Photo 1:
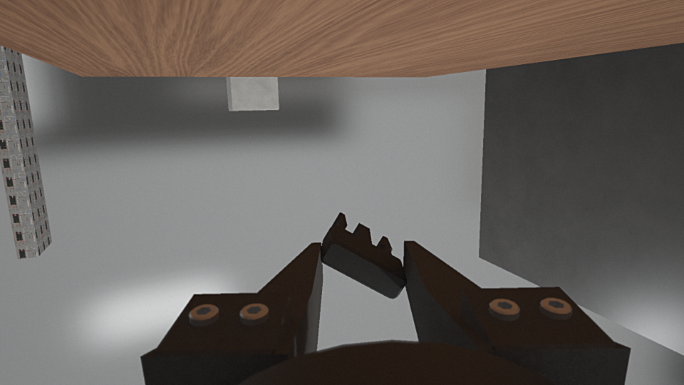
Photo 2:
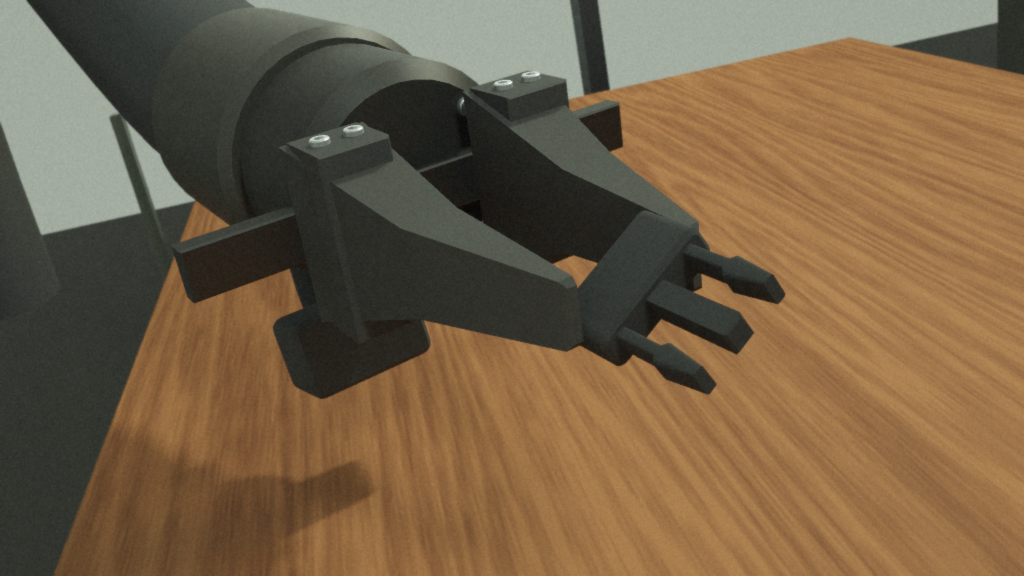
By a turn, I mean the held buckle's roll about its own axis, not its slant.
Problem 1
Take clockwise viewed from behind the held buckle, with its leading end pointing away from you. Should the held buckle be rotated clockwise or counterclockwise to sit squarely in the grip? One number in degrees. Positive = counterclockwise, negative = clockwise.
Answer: 31
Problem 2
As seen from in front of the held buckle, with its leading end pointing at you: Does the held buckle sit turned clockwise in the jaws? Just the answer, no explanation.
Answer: no
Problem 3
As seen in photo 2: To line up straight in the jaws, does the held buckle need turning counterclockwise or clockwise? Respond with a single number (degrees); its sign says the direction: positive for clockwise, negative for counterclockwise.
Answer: 31
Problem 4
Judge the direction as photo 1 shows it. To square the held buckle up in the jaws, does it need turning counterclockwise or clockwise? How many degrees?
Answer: counterclockwise, 31 degrees
